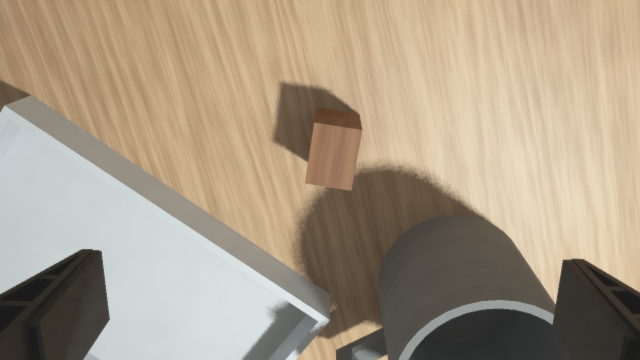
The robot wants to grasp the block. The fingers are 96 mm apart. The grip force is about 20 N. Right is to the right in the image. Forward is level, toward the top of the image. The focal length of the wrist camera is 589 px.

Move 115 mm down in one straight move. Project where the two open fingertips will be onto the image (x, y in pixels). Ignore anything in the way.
[212, 143] and [453, 147]

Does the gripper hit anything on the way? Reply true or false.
false
